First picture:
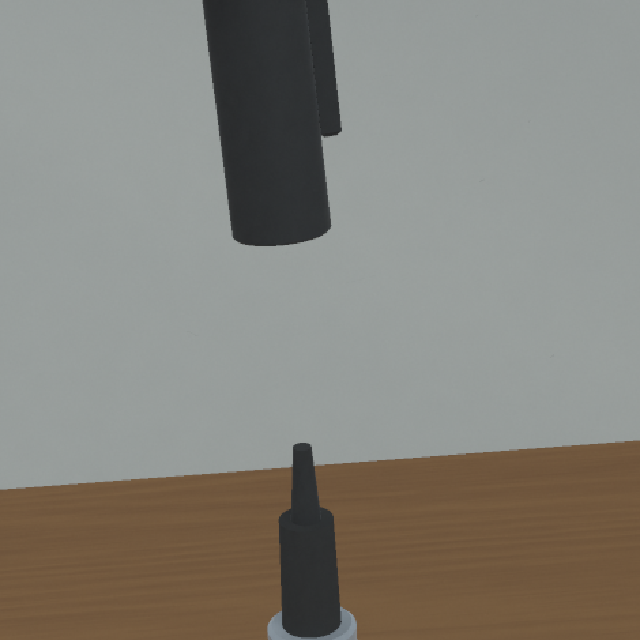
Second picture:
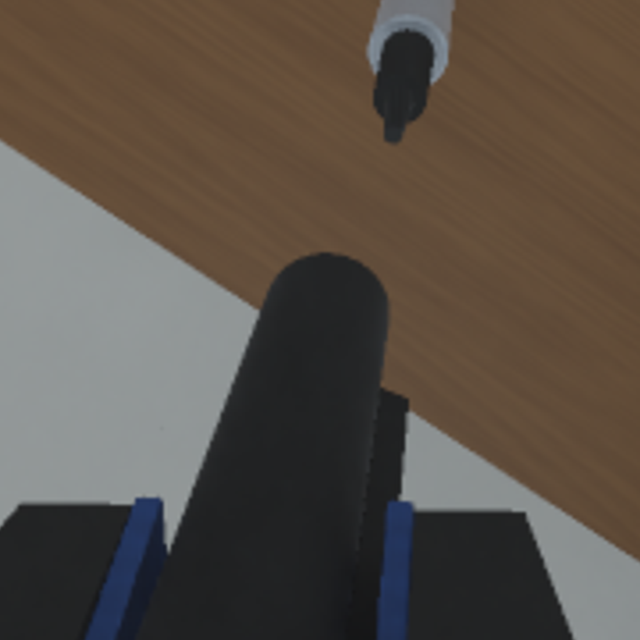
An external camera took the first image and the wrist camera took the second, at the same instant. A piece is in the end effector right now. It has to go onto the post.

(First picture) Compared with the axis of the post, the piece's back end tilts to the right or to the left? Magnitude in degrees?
3.5° left

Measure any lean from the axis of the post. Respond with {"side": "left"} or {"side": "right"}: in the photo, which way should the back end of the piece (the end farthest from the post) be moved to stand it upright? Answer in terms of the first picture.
{"side": "right"}

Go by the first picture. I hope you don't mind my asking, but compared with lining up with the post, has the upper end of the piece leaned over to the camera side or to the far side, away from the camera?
Far side

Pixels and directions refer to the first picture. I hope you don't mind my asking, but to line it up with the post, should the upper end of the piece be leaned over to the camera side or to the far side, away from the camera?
Camera side

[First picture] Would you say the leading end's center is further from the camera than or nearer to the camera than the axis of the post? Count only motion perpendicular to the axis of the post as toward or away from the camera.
Nearer

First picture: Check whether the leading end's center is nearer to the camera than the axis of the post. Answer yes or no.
Yes
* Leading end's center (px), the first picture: [282, 233]
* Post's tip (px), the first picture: [302, 446]
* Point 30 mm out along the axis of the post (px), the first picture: [289, 219]
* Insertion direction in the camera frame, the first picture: [0.01, 0.91, 0.42]
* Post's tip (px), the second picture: [393, 135]
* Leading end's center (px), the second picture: [327, 310]
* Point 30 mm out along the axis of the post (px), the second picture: [365, 284]
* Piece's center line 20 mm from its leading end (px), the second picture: [292, 450]
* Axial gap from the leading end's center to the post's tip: 30.0 mm
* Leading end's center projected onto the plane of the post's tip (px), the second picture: [363, 156]
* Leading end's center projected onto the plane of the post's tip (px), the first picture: [295, 463]
